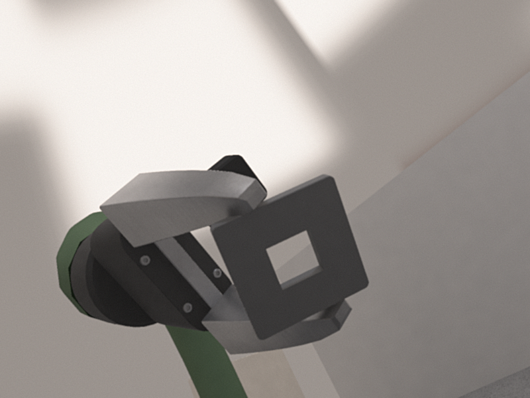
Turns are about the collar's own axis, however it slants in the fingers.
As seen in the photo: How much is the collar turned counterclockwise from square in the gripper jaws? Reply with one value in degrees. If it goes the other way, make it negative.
-15
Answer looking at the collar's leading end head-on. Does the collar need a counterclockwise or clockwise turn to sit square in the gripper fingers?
Counterclockwise
